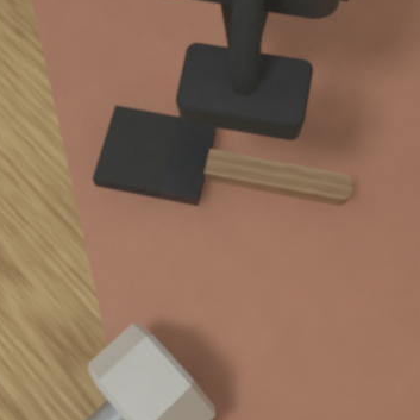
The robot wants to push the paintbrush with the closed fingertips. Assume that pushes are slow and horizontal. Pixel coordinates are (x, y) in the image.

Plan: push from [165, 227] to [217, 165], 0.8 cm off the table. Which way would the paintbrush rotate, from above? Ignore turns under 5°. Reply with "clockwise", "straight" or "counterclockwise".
counterclockwise
